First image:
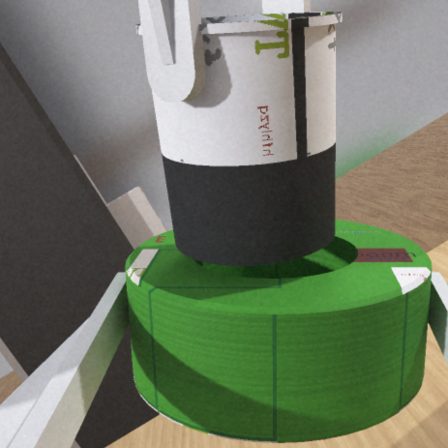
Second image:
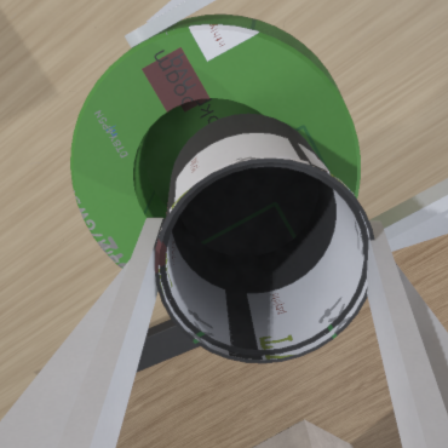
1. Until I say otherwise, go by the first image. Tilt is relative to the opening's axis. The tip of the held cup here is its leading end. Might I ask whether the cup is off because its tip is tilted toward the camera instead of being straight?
No

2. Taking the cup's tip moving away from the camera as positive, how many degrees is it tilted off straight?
5.3°

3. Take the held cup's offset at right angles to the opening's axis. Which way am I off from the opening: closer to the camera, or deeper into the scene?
Closer to the camera.

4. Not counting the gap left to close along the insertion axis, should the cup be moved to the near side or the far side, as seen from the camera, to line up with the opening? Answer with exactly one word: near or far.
far

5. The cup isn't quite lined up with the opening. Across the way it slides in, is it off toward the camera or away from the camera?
toward

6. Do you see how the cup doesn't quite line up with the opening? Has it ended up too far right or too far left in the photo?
It's ended up too far left.

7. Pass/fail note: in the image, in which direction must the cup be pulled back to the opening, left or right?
Right

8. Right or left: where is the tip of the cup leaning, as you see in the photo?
right

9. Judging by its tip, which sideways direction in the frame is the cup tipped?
Right
